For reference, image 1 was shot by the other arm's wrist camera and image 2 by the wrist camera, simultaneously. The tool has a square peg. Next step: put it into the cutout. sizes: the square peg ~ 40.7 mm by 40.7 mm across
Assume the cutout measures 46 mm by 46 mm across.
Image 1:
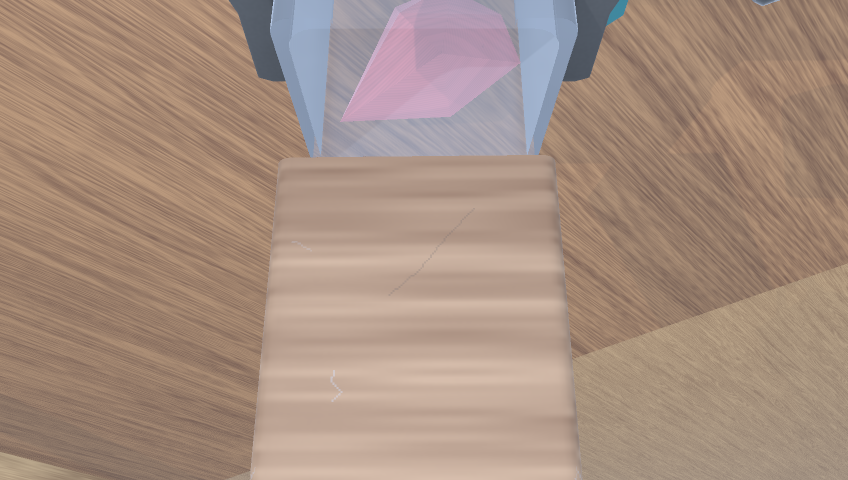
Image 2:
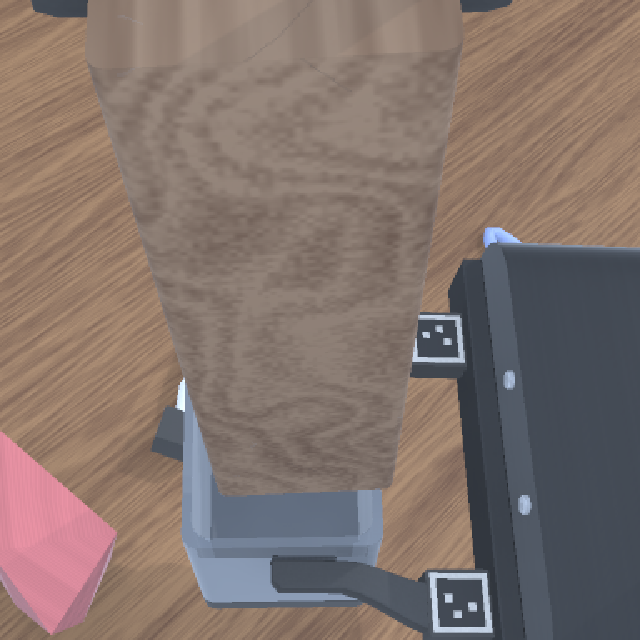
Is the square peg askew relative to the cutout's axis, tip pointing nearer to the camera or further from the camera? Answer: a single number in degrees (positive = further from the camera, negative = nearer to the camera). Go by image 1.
-1.5

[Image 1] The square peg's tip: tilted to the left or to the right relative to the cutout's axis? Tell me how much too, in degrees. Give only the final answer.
0.1° left

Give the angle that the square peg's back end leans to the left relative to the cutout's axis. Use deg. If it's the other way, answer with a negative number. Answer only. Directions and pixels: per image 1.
-0.1

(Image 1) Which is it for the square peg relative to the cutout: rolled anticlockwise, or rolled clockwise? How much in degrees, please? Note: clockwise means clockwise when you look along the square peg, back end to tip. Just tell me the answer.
1.1° anticlockwise

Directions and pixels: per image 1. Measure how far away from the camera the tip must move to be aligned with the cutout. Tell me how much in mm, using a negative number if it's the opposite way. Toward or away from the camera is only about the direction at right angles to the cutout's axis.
5

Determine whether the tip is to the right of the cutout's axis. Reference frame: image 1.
no
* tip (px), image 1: [419, 213]
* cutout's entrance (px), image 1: [424, 109]
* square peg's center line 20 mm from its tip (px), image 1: [419, 326]
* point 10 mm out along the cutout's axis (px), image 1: [424, 153]
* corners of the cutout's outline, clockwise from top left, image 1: [283, 28], [564, 28], [523, 167], [324, 167]
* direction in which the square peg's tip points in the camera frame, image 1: [0.00, -0.93, 0.36]
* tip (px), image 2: [302, 410]
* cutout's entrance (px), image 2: [280, 450]
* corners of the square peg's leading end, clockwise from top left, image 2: [216, 338], [380, 330], [393, 488], [217, 496]
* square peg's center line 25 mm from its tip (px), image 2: [299, 367]
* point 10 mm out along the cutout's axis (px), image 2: [280, 436]
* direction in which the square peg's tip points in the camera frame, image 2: [0.04, 0.45, 0.89]
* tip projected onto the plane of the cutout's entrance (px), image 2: [302, 447]
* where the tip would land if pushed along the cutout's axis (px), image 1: [419, 92]

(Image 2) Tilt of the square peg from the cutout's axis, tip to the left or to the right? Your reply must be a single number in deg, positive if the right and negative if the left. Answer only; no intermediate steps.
1.5
